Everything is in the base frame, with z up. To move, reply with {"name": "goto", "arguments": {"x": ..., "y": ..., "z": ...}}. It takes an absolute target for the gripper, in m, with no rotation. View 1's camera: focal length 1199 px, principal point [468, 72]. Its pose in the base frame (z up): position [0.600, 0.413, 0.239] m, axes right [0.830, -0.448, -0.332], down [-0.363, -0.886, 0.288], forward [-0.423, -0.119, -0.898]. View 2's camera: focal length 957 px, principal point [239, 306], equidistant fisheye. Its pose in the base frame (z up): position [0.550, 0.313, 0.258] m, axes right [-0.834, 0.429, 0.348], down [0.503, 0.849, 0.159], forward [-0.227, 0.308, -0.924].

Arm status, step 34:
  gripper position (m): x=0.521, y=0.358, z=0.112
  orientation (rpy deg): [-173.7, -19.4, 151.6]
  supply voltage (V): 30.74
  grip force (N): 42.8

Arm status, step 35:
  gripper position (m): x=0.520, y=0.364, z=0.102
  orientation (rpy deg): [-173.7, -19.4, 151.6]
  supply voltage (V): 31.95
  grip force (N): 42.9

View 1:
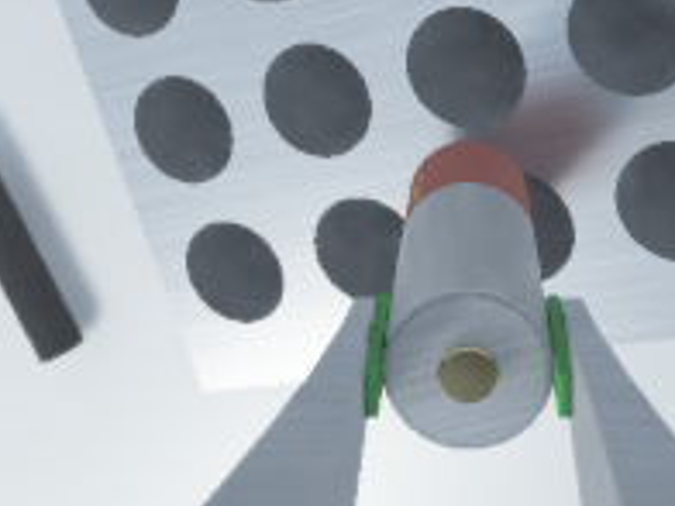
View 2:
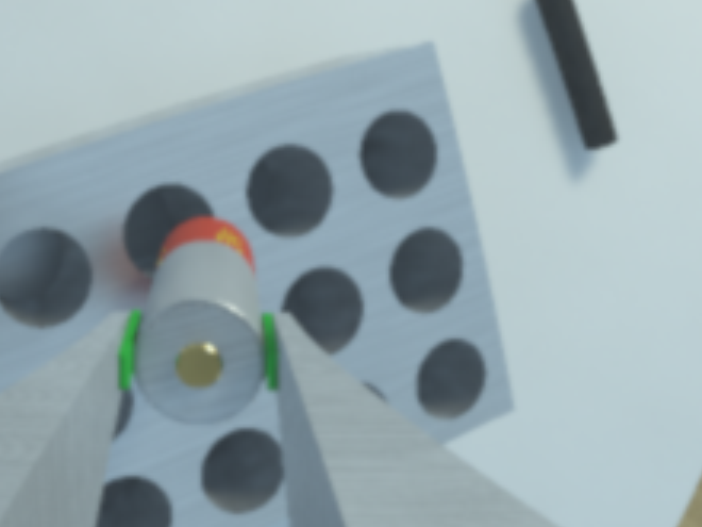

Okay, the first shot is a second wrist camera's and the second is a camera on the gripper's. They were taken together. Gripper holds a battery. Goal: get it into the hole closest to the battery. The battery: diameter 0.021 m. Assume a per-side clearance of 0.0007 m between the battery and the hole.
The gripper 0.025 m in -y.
{"name": "goto", "arguments": {"x": 0.520, "y": 0.339, "z": 0.102}}
